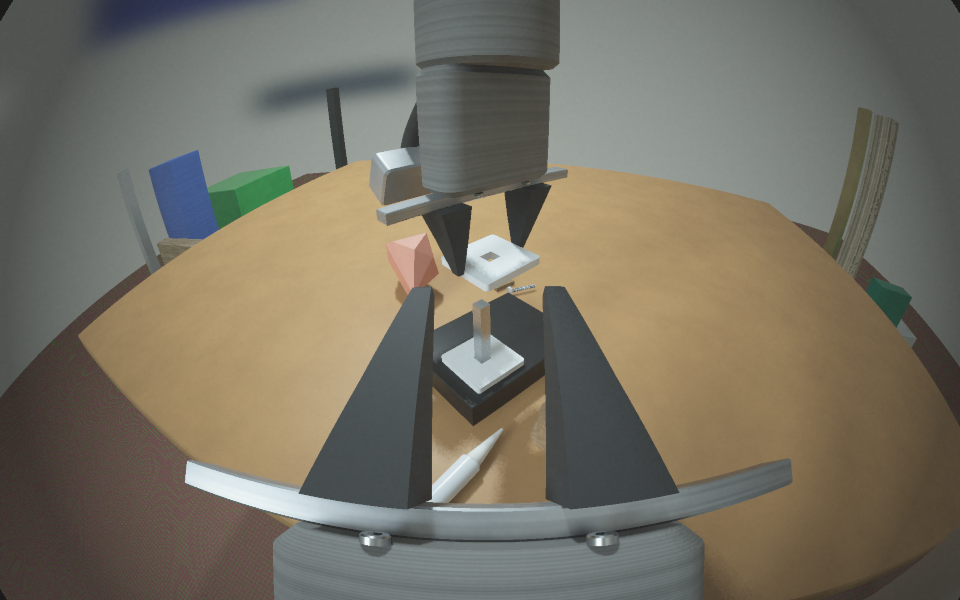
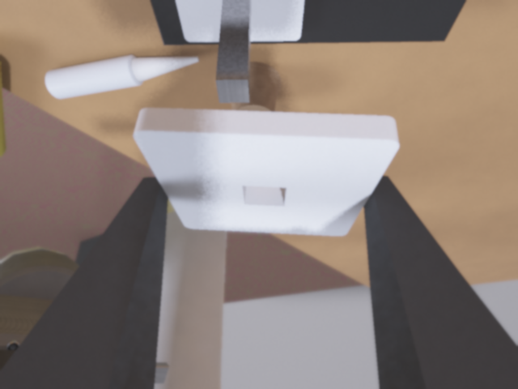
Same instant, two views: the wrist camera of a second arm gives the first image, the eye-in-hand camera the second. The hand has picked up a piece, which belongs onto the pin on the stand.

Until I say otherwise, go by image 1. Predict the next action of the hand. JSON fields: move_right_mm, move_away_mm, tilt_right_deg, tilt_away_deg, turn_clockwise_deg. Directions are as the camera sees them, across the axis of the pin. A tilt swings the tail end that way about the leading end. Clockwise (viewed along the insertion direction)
{"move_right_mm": -6.0, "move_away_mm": -5.8, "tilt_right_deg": 2, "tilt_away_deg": 3, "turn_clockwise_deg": 0}
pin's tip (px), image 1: (481, 303)
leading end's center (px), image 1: (490, 263)
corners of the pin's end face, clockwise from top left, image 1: (472, 303), (481, 298), (490, 304), (480, 309)
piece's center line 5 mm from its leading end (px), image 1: (490, 256)
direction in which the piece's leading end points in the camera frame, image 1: [0.05, 0.79, 0.61]
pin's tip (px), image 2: (233, 91)
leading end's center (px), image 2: (265, 176)
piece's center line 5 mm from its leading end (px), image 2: (264, 196)
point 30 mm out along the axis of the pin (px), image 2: (227, 194)
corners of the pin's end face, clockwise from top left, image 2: (215, 80), (247, 79), (249, 102), (219, 102)
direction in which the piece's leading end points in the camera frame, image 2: [0.06, -0.89, 0.45]
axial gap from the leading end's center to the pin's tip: 25.8 mm
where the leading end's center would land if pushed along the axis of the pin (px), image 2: (265, 90)
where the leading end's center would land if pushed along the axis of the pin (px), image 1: (490, 298)
